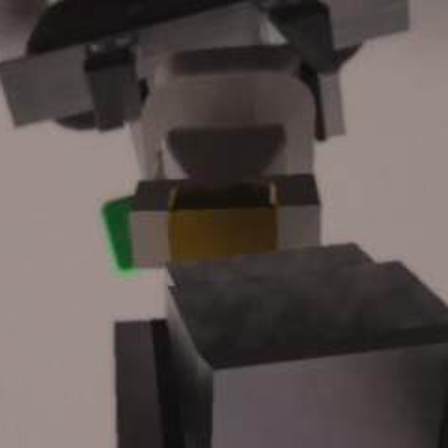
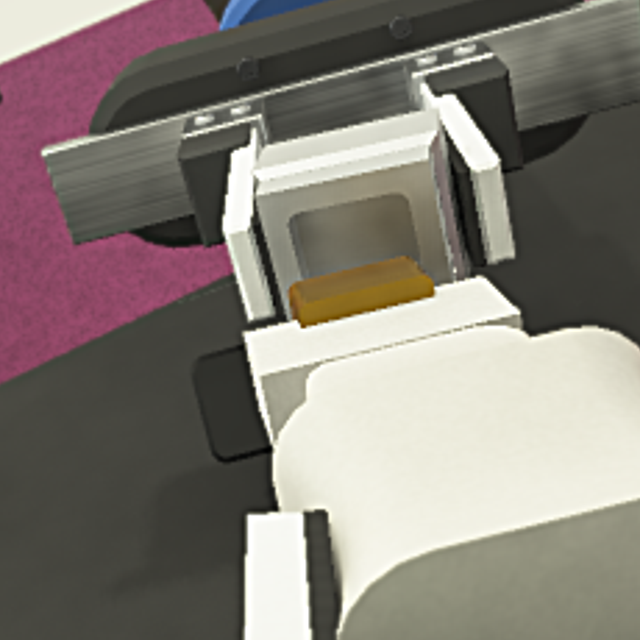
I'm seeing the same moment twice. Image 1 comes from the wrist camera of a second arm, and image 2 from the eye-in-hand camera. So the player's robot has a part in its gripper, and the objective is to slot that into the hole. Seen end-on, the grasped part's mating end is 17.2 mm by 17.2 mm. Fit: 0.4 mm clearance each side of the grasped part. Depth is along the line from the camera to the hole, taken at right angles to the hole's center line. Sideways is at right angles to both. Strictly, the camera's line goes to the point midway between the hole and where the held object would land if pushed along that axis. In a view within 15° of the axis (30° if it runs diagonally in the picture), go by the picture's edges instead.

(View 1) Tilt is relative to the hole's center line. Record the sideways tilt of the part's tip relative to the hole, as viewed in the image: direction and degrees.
Left, 15°
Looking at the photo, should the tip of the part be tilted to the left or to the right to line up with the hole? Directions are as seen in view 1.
To the right.
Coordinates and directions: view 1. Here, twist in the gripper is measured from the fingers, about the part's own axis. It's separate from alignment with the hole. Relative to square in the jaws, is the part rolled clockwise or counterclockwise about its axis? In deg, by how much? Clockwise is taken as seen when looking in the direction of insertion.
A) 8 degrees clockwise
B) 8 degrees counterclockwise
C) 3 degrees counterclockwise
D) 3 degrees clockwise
B
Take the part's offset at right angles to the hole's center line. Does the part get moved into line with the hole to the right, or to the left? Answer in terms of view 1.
left
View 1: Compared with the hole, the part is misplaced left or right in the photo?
Right
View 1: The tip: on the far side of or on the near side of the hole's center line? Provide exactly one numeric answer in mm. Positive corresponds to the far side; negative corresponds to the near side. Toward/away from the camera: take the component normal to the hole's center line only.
-1
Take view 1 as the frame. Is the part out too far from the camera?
No
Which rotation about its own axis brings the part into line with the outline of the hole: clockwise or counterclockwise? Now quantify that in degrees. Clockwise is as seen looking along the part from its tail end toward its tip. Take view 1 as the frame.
counterclockwise, 4 degrees
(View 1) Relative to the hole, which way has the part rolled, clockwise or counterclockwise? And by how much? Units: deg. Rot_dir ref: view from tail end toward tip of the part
clockwise, 4 degrees
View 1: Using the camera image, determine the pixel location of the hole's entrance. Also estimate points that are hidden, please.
(255, 335)
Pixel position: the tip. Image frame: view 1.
(222, 255)
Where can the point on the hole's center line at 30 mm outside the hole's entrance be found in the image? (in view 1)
(199, 241)
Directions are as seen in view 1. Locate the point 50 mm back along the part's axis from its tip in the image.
(227, 149)
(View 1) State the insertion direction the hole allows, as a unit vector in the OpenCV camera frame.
[0.13, 0.45, -0.88]
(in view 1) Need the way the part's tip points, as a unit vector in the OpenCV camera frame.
[-0.17, 0.47, -0.87]
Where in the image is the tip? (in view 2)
(359, 327)
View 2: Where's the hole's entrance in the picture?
(358, 260)
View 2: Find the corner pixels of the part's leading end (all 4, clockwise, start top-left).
(288, 284), (410, 255), (426, 367), (310, 396)
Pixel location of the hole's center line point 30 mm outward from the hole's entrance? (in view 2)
(340, 346)
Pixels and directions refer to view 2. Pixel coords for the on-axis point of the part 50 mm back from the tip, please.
(477, 511)
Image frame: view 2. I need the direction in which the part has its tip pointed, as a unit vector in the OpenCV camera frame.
[-0.13, -0.42, 0.90]
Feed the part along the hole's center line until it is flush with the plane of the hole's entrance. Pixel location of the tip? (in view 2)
(369, 271)
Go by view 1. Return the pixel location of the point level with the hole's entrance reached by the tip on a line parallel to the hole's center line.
(264, 321)
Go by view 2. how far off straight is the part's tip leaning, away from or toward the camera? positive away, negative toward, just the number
+7°
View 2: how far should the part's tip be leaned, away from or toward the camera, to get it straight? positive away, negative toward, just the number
-7°
